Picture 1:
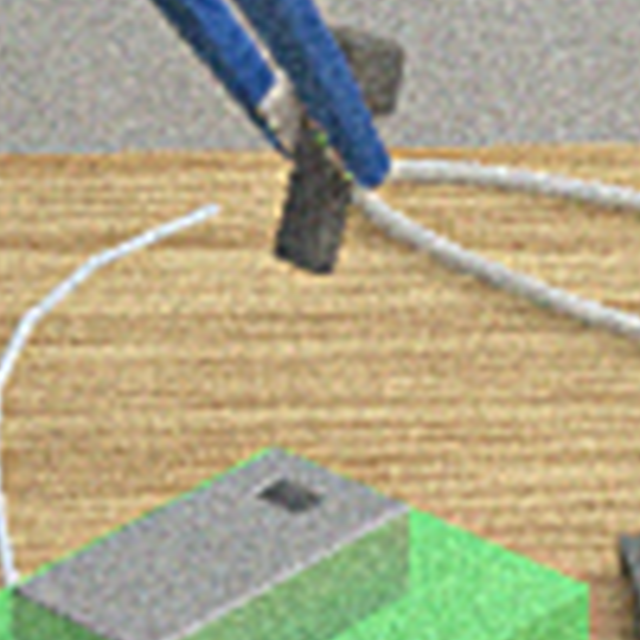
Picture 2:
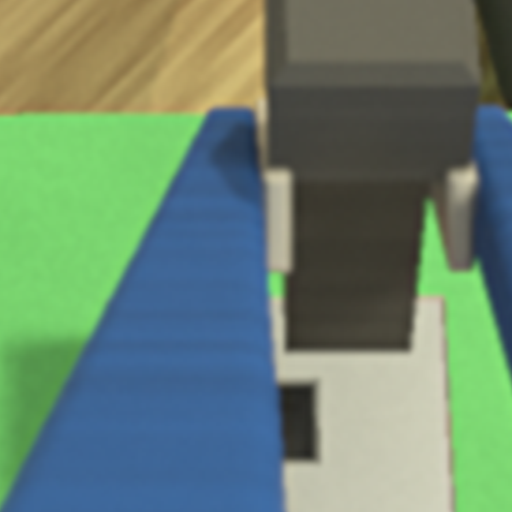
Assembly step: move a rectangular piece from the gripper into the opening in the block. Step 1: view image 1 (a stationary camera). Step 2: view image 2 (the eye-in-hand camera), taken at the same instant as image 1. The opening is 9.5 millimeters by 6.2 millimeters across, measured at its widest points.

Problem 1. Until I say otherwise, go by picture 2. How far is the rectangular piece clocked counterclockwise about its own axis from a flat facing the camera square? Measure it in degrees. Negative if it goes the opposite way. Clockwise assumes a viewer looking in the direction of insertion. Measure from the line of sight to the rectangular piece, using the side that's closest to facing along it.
6.0
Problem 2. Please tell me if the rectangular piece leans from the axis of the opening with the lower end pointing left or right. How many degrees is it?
Right, 2.0 degrees
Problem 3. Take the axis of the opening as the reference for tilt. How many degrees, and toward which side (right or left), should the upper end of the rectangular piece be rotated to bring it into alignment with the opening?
2.0° to the right
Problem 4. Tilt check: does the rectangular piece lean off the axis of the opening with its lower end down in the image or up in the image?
Down
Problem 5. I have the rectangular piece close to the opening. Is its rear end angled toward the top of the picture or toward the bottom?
Top
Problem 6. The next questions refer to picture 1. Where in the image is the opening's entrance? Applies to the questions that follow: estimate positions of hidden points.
(288, 495)
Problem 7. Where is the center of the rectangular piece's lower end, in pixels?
(303, 266)
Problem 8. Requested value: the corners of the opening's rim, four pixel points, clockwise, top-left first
(250, 492), (279, 477), (325, 498), (296, 513)
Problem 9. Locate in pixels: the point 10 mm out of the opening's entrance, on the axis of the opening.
(287, 437)
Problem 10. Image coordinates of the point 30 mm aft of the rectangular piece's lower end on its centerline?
(346, 67)
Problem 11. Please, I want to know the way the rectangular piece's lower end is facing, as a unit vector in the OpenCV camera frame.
[-0.23, 0.96, 0.16]
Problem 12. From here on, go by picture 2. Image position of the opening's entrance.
(255, 422)
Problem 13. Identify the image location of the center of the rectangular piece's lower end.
(346, 321)
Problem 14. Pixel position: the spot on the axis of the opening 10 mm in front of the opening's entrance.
(263, 401)
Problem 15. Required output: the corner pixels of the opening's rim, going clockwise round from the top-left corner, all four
(195, 383), (314, 382), (316, 460), (197, 462)
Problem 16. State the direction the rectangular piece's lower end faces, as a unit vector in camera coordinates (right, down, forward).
[0.01, 0.65, 0.76]
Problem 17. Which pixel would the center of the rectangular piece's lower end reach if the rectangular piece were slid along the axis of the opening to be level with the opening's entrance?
(301, 418)
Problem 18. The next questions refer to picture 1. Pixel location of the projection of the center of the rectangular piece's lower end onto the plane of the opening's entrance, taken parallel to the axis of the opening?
(306, 502)
